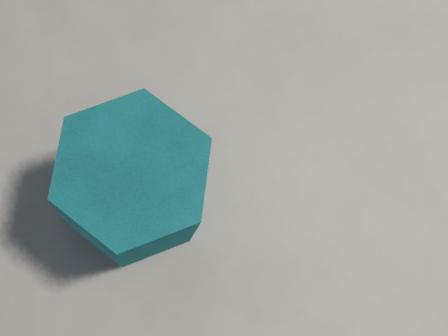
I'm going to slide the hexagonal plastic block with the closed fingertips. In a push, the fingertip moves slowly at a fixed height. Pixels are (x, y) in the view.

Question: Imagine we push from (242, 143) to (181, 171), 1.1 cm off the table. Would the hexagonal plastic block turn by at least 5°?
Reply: No

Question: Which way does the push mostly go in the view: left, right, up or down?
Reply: left
